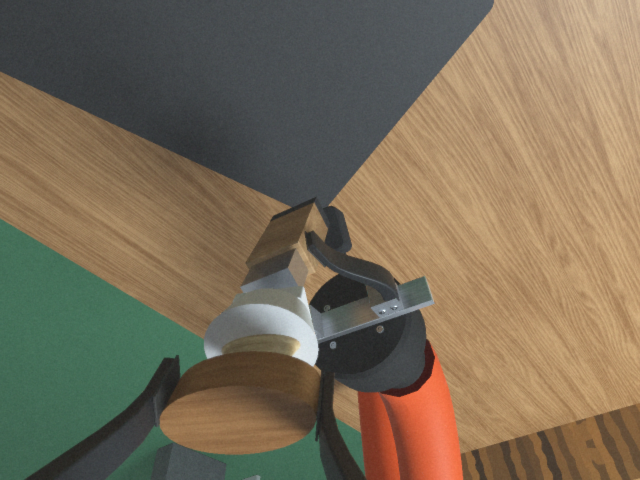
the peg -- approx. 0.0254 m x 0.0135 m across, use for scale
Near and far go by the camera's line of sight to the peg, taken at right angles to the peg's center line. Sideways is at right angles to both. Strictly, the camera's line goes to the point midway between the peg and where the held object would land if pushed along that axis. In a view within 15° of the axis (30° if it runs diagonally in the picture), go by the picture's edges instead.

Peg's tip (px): (270, 289)
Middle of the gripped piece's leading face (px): (273, 307)
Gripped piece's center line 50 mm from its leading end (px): (246, 390)
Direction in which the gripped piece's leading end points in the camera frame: [0.07, -0.41, 0.91]
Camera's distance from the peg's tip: 21.4 cm
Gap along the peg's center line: 0.0144 m
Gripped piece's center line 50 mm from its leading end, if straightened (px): (241, 388)
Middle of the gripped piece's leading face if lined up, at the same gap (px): (263, 306)
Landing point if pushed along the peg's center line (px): (280, 290)

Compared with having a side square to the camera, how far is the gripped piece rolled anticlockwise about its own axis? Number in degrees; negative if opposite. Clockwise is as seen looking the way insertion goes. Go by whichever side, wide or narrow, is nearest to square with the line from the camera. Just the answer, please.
29

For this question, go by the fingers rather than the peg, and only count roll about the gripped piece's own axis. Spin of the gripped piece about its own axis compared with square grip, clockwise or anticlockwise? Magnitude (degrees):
Anticlockwise, 14°

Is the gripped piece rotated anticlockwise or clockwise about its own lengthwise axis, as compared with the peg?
Clockwise

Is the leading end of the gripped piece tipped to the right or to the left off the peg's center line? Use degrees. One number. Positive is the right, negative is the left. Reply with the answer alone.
-2
